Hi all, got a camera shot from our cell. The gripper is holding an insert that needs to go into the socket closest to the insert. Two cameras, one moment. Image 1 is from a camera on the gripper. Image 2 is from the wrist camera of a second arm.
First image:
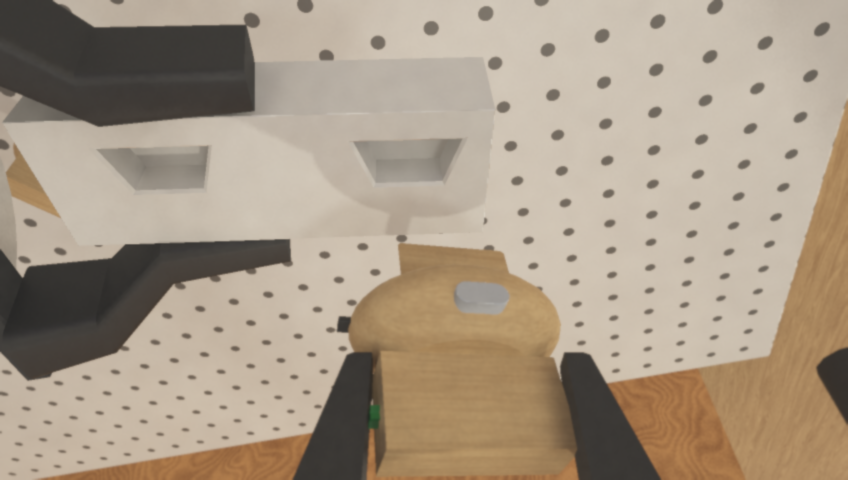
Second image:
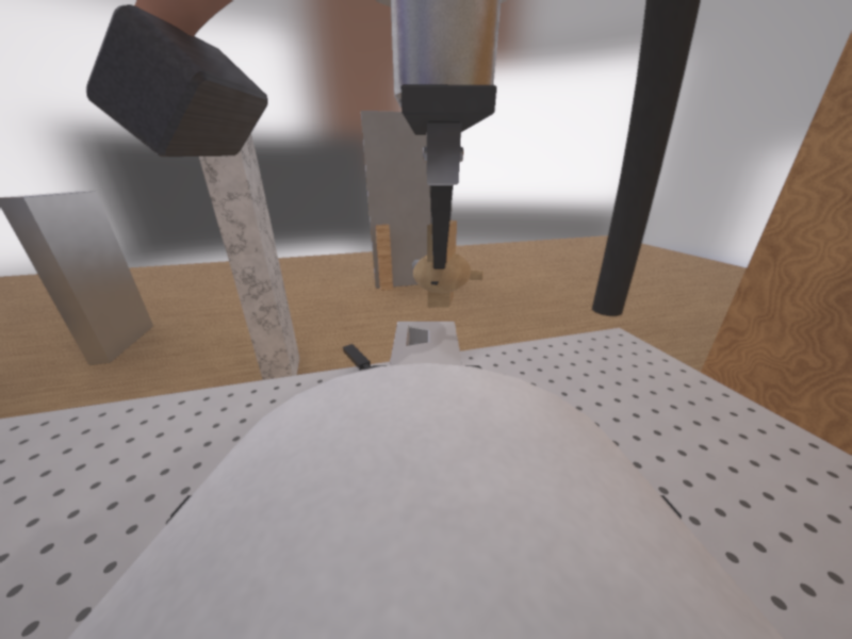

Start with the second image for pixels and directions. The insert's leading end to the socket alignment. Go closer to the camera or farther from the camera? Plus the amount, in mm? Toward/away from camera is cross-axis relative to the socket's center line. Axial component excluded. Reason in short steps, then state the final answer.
The second image: tip at (441, 302), socket at (418, 335)
The first image: tip at (444, 264), socket at (408, 163)
Let g be the gap along the axis, d the offset away from the second image's camera, and s the offset to the right in the second image
s ≈ 11.2 mm
In the second image it looks 15.5 mm out along the axis: 0.88 g + 0.47 d - 0.02 s = 15.5
In the first image it looks 5.6 mm across the axis (right is positive): 1.0 d - 0.03 s = 5.6
Solving: g = 14.7 mm, d = 5.9 mm
Final answer: closer, 5.9 mm

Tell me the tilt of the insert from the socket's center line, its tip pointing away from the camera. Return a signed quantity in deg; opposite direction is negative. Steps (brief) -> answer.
If it were straight, the insert would be seen about 68° from end-on
It's seen about 71° from end-on
Its tail end leans 71 - 68 = 3° farther from the camera, so its tip points closer to the camera
Final answer: -3

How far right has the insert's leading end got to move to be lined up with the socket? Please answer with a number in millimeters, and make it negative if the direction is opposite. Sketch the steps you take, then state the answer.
Tip at (441, 302), socket at (418, 335)
Gap along the axis ≈ 14.7 mm
Pushed straight in, it lands at (441, 329)
Its miss has a component of 23.0 px right
Scale that way ≈ 2.05 px/mm
Offset = 23.0 / 2.05 = 11.2 mm
Final answer: -11.2

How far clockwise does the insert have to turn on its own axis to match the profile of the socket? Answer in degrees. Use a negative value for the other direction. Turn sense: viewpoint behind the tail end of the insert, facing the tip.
-13
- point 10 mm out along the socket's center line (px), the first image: (410, 200)
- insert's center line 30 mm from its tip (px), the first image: (471, 419)
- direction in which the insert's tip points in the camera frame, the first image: [-0.10, -0.71, 0.69]
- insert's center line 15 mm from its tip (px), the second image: (442, 271)
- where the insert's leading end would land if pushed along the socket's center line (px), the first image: (439, 208)

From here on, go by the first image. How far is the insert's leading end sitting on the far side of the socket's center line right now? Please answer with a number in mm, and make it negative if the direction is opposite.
+11.6

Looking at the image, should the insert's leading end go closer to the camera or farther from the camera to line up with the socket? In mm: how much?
closer, 11.6 mm

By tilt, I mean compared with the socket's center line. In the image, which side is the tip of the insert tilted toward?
Left

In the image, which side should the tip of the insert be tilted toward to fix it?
Right
